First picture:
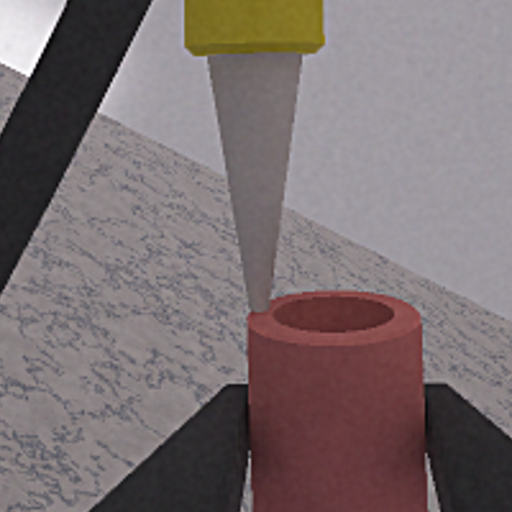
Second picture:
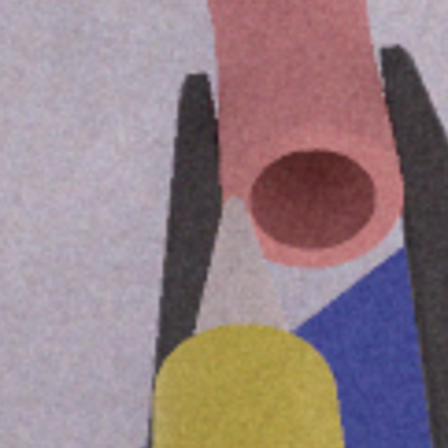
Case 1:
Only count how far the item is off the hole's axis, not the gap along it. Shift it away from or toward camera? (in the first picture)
Toward

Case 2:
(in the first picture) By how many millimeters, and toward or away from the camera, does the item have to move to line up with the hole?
1.1 mm toward the camera.

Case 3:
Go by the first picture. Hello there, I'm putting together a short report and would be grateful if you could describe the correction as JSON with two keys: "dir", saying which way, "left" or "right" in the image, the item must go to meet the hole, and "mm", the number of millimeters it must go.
{"dir": "right", "mm": 7.9}

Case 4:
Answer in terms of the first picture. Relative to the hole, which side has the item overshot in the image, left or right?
Left

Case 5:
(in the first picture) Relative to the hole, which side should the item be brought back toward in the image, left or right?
Right

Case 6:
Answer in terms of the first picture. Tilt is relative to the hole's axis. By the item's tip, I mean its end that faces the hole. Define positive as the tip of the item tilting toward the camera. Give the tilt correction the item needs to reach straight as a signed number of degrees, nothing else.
-4

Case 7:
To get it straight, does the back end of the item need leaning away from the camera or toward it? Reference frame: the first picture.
Toward the camera
